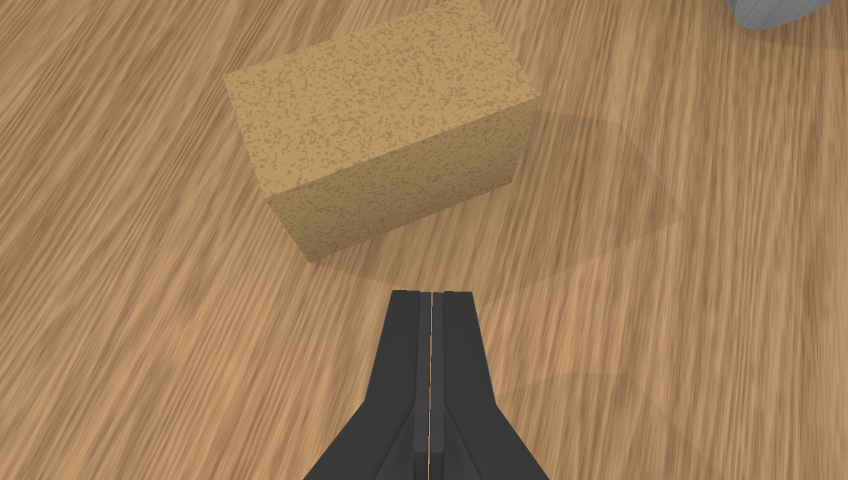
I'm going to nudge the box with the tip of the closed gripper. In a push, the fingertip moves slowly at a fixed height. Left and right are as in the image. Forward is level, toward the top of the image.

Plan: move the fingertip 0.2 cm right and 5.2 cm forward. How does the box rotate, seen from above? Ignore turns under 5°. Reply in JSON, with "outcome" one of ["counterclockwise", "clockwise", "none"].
{"outcome": "counterclockwise"}

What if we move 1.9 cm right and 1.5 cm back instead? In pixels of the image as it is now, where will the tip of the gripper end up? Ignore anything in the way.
(523, 405)

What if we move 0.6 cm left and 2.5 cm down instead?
(409, 349)
